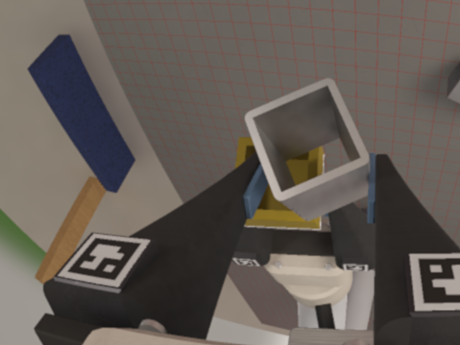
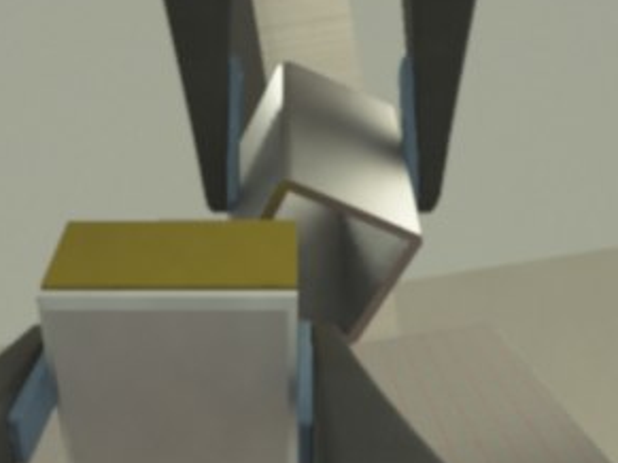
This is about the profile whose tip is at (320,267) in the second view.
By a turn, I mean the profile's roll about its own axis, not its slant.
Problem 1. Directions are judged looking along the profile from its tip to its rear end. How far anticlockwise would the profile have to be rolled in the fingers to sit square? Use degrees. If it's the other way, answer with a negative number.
25

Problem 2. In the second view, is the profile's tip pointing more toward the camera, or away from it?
toward

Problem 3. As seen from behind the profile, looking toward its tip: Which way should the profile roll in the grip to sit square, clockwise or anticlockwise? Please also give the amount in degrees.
clockwise, 25°

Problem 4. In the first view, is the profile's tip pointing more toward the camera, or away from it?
away
